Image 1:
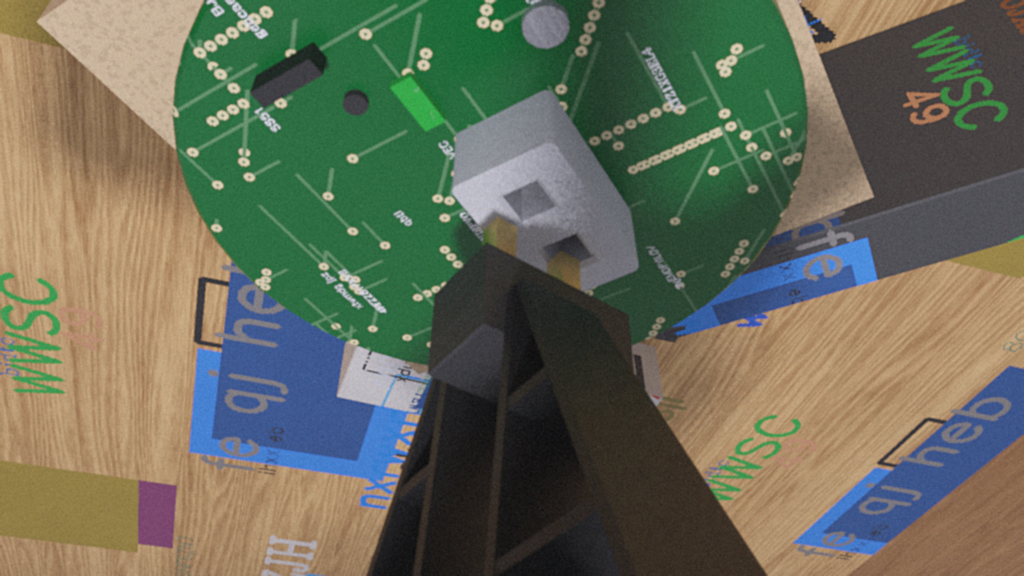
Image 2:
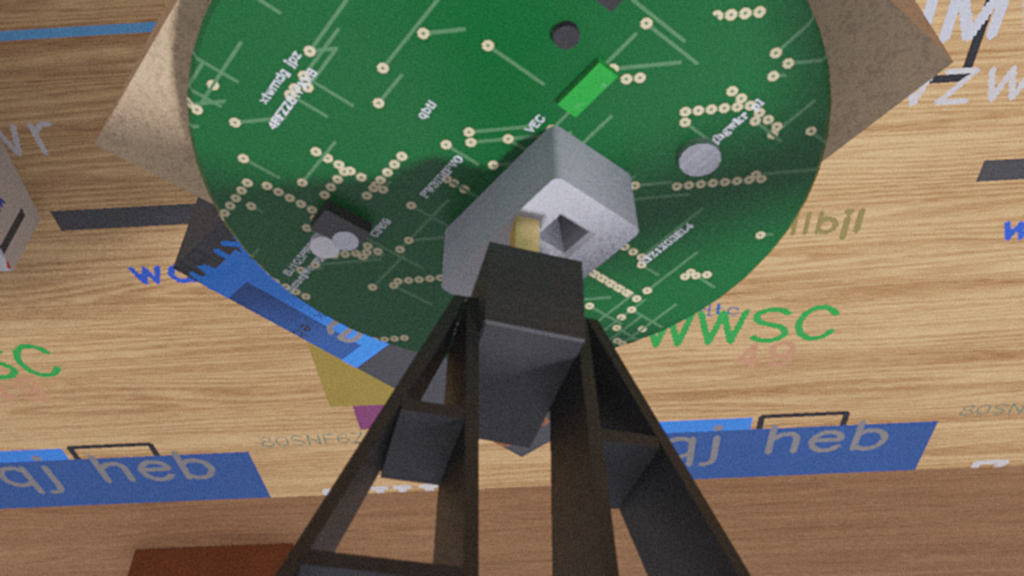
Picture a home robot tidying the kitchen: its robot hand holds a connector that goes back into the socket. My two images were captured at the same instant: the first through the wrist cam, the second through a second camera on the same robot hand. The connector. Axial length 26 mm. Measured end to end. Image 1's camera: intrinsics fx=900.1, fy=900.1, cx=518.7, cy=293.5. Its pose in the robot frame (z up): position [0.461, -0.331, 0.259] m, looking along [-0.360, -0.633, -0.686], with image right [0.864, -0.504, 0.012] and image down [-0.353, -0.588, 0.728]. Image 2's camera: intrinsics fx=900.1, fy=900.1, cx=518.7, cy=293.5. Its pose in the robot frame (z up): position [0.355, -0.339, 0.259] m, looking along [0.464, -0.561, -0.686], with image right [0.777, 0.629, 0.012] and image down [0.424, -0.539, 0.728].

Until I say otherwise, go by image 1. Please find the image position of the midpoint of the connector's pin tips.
(532, 245)
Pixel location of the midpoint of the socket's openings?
(549, 230)
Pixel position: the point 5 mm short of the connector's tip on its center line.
(532, 269)
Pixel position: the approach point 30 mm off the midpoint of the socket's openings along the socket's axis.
(557, 391)
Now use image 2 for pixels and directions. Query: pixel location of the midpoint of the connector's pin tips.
(514, 254)
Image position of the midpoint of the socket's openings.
(537, 259)
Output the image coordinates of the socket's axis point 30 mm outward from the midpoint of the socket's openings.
(543, 419)
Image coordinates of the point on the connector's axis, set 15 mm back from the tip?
(511, 327)
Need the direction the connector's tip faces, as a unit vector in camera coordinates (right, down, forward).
[0.02, -0.72, 0.69]
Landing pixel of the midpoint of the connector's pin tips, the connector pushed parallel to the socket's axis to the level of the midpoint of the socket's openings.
(514, 253)
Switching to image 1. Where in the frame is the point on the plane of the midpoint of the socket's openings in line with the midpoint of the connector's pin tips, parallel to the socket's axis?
(532, 244)
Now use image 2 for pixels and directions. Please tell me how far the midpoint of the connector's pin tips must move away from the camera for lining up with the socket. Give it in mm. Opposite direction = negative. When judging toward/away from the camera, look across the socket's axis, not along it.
1
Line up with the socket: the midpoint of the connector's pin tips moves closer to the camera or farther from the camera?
farther
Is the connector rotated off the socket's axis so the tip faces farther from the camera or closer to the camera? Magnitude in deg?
0°
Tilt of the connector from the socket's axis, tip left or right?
right
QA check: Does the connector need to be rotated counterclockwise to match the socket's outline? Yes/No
No
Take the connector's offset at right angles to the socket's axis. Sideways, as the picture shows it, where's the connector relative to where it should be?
Too far left
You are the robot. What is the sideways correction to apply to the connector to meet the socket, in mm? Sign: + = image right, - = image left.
+4 mm
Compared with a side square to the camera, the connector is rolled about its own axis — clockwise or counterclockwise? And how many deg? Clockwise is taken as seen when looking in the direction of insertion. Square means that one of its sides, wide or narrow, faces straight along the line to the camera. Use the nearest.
14° clockwise
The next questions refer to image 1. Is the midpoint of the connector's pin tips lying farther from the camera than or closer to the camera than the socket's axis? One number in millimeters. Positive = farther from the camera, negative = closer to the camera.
3
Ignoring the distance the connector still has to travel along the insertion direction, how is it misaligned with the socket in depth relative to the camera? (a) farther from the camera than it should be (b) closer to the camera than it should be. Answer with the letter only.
a
